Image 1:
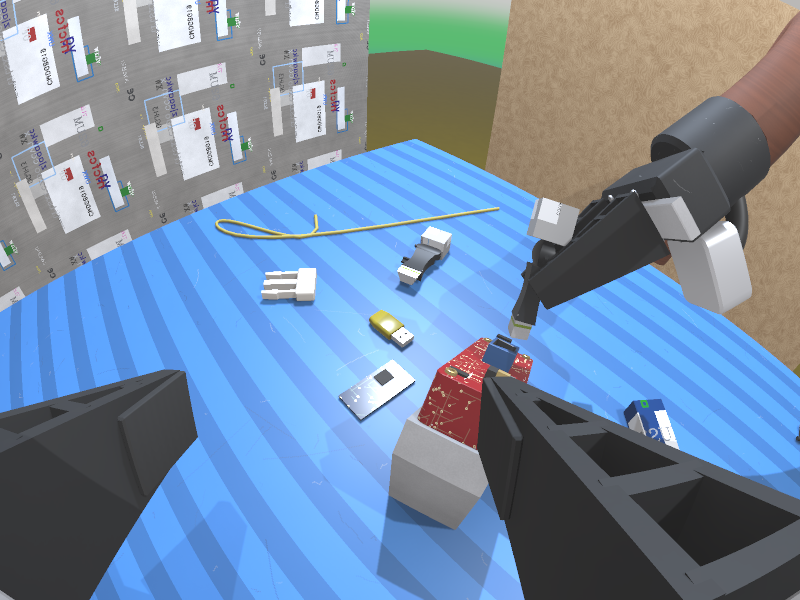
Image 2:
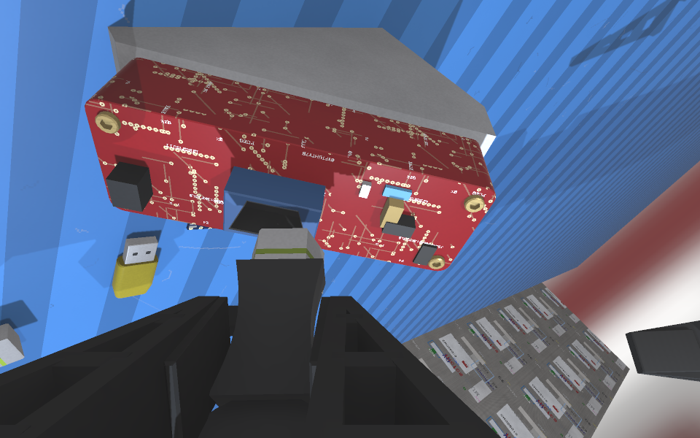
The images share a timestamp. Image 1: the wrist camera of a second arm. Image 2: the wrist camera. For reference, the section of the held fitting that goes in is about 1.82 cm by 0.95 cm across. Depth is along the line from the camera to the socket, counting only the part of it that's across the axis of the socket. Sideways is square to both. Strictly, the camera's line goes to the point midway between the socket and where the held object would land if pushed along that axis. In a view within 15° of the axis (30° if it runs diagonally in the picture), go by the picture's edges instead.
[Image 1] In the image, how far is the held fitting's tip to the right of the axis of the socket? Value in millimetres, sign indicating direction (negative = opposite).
3.7
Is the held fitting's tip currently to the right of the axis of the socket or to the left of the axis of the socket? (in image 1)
right
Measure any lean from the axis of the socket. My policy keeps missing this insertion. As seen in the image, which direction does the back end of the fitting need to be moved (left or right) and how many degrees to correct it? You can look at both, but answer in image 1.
Right, 4 degrees
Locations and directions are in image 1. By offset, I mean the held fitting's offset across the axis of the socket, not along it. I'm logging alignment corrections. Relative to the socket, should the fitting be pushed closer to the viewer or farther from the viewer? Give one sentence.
It should be pushed farther from the viewer.
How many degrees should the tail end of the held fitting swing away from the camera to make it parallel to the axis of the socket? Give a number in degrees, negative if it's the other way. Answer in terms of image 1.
5
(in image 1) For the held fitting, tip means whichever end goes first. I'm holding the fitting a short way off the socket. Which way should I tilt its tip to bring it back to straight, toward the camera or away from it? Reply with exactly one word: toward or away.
toward
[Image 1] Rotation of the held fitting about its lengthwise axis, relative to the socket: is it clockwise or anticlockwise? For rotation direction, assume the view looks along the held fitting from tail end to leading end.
anticlockwise
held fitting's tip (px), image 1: (517, 335)
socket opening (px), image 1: (505, 345)
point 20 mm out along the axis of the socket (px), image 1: (519, 311)
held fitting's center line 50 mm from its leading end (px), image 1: (546, 242)
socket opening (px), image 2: (270, 221)
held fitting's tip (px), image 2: (286, 239)
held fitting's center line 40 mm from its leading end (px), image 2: (266, 418)
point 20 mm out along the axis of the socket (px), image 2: (253, 283)
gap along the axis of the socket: 8.5 mm
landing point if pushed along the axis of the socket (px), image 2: (291, 215)
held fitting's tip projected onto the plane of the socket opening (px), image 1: (510, 349)
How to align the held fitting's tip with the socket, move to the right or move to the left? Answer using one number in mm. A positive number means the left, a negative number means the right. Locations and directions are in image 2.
4.9
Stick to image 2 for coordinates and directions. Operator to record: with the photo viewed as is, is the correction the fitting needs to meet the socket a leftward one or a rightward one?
Leftward
